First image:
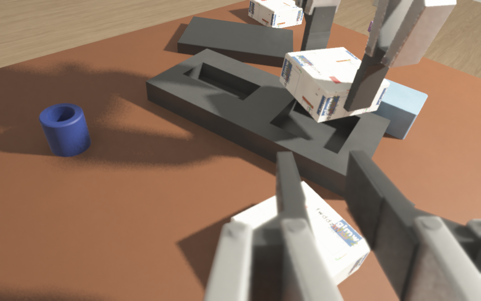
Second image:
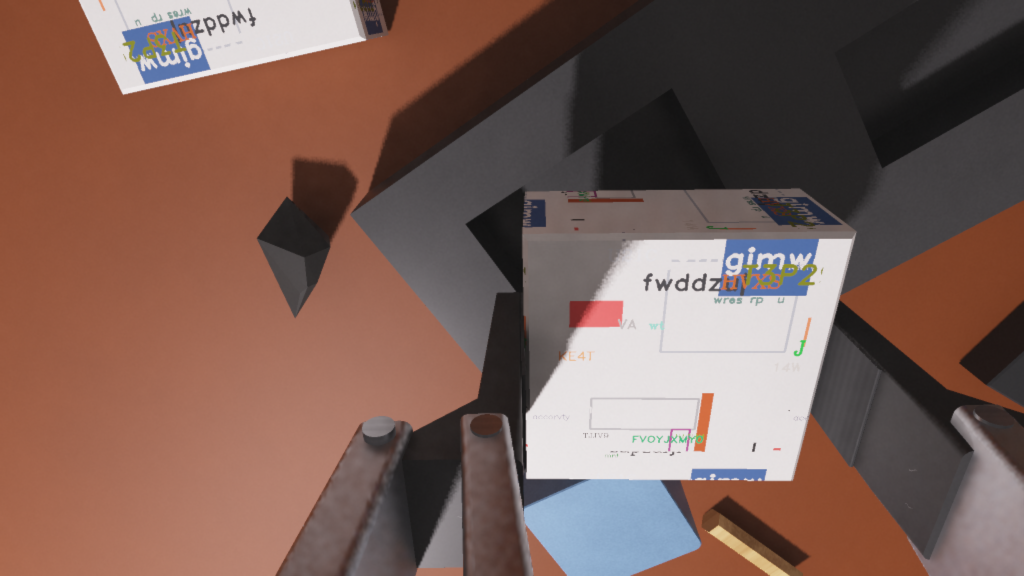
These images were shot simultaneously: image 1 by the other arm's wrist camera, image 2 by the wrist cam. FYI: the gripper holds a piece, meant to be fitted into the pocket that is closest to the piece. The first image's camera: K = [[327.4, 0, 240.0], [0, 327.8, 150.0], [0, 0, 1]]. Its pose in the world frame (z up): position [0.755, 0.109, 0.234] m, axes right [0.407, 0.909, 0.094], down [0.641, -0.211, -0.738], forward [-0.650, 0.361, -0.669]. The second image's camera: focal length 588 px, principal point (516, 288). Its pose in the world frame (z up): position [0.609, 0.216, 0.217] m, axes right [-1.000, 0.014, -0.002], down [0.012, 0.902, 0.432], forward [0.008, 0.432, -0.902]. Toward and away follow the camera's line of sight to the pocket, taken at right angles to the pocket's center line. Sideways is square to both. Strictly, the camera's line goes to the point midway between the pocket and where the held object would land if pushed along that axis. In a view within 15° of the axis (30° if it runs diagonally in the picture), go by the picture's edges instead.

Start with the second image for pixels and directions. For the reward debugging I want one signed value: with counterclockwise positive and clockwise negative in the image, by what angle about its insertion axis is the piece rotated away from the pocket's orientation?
-33°
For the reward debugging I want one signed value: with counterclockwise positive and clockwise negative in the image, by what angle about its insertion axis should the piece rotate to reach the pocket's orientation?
33°
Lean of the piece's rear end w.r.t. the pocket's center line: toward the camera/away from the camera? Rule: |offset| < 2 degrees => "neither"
neither
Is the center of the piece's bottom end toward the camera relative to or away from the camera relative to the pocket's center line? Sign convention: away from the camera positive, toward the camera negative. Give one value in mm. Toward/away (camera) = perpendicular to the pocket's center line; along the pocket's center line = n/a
6
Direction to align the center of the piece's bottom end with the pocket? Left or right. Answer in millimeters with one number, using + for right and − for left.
-1
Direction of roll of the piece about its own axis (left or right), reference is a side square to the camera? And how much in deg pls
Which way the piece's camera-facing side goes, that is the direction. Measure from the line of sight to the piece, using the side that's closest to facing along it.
Right, 21 degrees
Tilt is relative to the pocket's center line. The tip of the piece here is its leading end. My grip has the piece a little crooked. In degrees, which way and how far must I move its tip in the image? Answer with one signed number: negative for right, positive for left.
2°
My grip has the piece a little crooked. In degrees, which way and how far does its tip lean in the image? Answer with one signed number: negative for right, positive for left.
-2°
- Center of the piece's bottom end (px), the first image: (326, 96)
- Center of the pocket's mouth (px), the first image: (316, 120)
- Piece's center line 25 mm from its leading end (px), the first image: (335, 69)
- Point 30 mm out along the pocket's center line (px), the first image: (325, 90)
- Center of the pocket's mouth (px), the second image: (623, 253)
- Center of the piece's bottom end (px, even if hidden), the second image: (649, 307)
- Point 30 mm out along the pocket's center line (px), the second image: (645, 304)
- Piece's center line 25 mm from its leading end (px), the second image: (670, 367)
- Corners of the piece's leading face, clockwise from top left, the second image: (529, 194), (792, 191), (750, 403), (532, 402)
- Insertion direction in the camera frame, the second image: [0.00, -0.43, 0.90]
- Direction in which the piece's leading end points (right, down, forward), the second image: [0.03, -0.45, 0.89]
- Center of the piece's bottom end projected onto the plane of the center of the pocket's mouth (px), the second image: (633, 270)
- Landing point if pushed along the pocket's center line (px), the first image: (319, 117)
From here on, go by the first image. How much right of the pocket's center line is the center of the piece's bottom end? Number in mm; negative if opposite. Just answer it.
2
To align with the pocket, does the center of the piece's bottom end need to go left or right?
Left
